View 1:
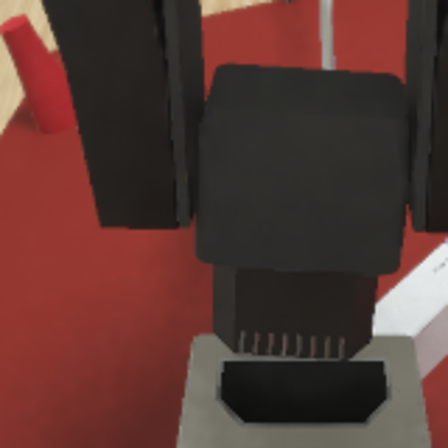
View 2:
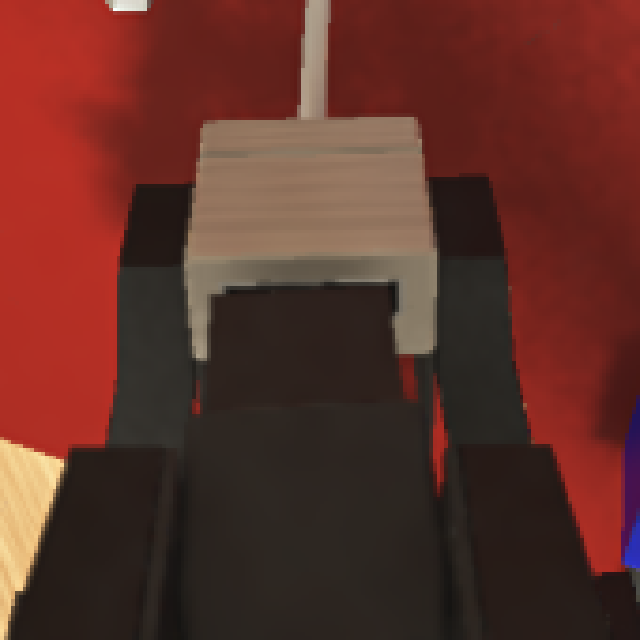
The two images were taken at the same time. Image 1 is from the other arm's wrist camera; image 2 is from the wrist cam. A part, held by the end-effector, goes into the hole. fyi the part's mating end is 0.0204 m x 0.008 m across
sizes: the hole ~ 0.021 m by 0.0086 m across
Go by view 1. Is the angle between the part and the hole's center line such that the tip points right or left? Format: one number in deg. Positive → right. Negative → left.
-3
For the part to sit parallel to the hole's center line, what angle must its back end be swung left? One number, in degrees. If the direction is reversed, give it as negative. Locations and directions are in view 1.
+3
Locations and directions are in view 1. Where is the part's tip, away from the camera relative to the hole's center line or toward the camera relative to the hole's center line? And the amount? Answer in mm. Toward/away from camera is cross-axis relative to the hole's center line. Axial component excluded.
away, 4.8 mm
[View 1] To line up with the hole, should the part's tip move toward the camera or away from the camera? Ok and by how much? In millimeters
toward, 4.8 mm
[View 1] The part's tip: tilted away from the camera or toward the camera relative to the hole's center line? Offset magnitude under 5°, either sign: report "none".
none
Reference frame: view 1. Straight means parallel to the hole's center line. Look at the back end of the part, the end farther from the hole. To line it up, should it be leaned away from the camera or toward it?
Toward it
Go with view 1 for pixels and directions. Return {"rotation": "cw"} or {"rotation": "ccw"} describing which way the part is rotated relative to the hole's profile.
{"rotation": "cw"}
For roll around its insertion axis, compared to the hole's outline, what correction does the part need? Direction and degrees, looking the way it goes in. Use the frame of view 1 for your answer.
Counterclockwise 2°
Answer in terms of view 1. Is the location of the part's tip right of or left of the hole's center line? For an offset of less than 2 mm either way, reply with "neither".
neither
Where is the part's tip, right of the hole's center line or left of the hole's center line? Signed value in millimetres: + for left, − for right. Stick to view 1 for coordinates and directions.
+1.5
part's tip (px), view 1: (291, 333)
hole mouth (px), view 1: (303, 390)
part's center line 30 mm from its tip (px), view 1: (304, 135)
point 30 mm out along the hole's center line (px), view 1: (304, 199)
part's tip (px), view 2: (298, 313)
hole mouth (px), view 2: (312, 308)
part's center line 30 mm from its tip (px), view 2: (314, 602)
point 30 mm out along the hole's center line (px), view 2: (314, 586)
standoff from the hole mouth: 4.4 mm
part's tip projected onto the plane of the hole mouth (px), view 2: (299, 280)
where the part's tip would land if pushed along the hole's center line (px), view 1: (292, 357)
